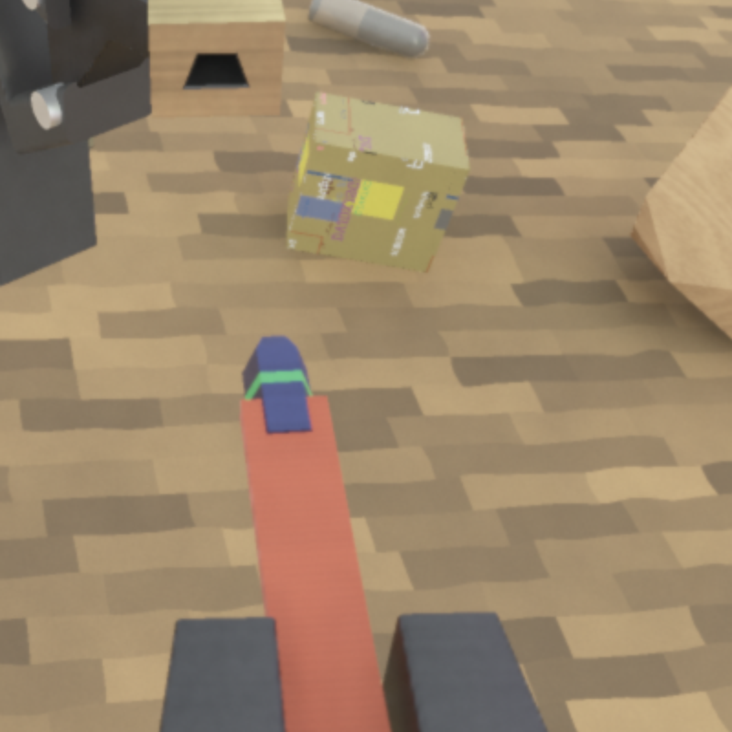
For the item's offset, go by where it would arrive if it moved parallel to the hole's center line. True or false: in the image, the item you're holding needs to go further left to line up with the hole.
True

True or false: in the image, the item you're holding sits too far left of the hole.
False

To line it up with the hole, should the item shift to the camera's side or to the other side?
the camera's side

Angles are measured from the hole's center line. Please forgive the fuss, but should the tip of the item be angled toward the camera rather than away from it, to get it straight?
No

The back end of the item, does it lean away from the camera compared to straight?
Yes

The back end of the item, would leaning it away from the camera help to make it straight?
No
